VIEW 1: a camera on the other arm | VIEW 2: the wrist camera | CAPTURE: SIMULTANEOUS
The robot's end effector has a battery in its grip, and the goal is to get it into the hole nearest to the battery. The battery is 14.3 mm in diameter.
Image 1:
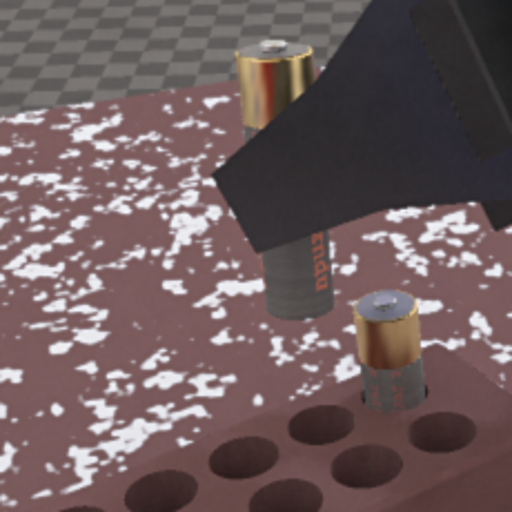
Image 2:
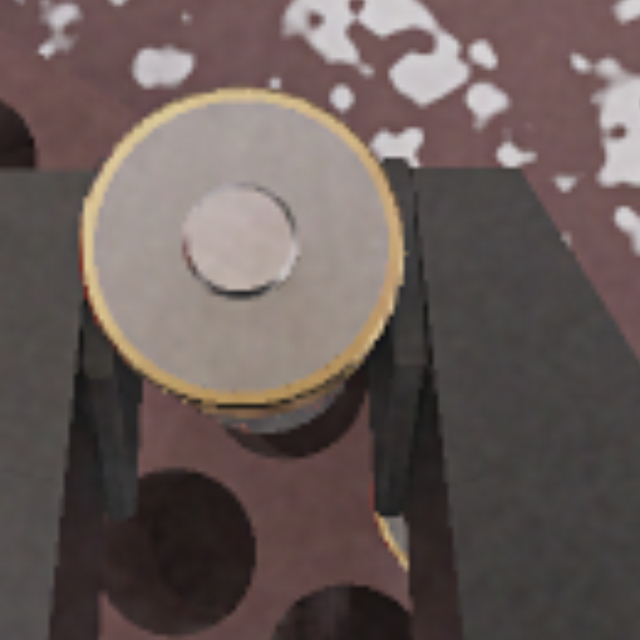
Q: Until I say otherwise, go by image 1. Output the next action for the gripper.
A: Tilt the battery's rear end 3° left and 5° closer to the camera, pivoting on its tip. Move the battery 1.9 mm closer to the camera. Then push it straight in.
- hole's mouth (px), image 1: (321, 424)
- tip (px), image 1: (300, 307)
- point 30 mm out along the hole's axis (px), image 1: (301, 306)
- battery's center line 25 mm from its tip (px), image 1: (288, 188)
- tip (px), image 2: (263, 339)
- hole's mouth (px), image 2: (285, 376)
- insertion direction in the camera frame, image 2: [0.12, 0.16, 0.98]
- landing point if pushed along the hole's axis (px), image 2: (300, 363)
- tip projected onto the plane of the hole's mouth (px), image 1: (319, 420)
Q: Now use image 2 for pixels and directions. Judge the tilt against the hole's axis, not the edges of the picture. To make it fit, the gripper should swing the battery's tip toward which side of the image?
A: Right
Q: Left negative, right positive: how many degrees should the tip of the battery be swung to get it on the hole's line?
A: 6°
